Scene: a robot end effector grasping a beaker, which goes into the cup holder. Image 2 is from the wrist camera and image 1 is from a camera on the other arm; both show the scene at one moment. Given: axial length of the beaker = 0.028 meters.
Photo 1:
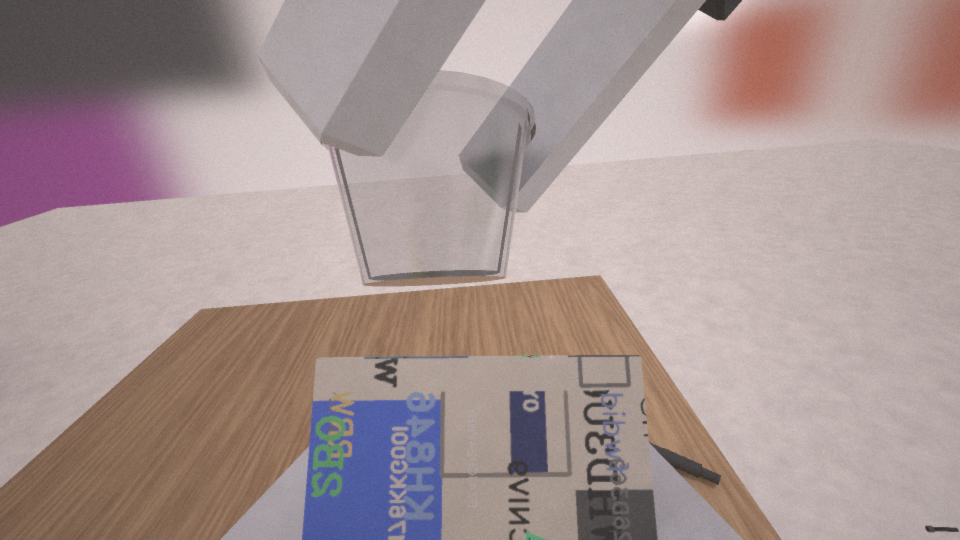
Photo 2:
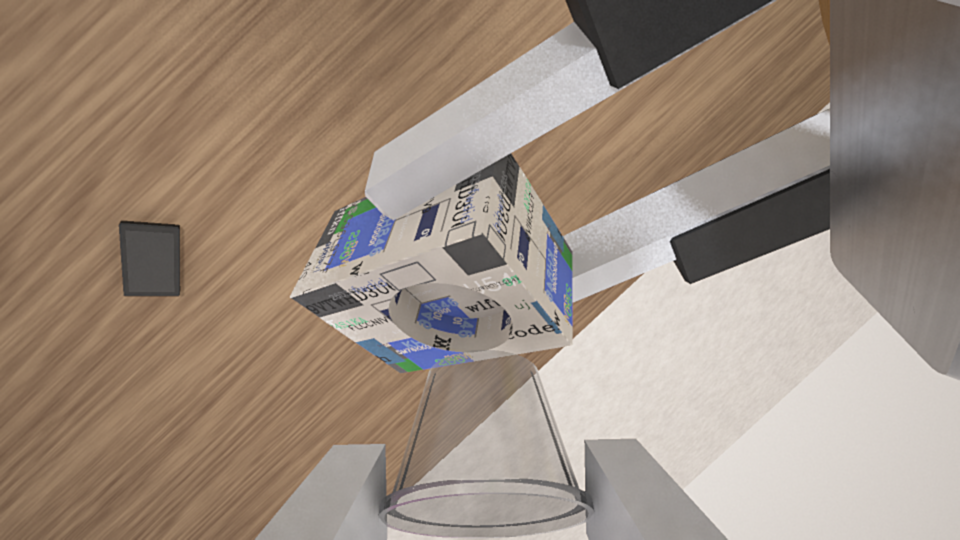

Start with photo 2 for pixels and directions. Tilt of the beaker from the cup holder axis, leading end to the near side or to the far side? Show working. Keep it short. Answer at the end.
Leading end at x=483, y=378
20 mm back along its center line: x=485, y=474
If it were straight, that would be at x=469, y=474
The difference has a component of 1.4 px to the near side
At about 1.32 px/mm, that's 1.4 / 1.32 = 1.1 mm
Its back end leans asin(1.1 / 20) = 3° that way, so its leading end points to the far side
Final answer: far side
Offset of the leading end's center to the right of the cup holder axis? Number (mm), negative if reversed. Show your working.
Leading end at x=483, y=378, cup holder at x=450, y=321
Gap along the axis ≈ 13.1 mm
Pushed straight in, it lands at x=490, y=327
Its miss has a component of 40.7 px right
Scale that way ≈ 4.12 px/mm
Offset = 40.7 / 4.12 = 9.9 mm
Final answer: 9.9
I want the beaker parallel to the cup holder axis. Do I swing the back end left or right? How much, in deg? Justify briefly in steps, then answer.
Leading end at x=483, y=378
20 mm back along its center line: x=485, y=474
If it were straight, that would be at x=469, y=474
The difference has a component of 15.3 px right
At about 5.2 px/mm, that's 15.3 / 5.2 = 2.9 mm
Its back end leans asin(2.9 / 20) = 8° that way, so its leading end points left
Final answer: left, 8 degrees
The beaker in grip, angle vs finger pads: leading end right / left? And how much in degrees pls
0 degrees
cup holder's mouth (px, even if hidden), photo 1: x=469, y=359
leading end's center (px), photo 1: x=435, y=281
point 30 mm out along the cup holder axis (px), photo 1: x=469, y=207
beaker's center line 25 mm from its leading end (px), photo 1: x=429, y=142
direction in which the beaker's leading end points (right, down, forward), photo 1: [0.06, 1.00, -0.08]
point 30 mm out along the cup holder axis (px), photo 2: x=422, y=449
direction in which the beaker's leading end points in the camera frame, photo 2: [-0.02, -0.75, 0.66]
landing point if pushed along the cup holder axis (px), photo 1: x=434, y=358
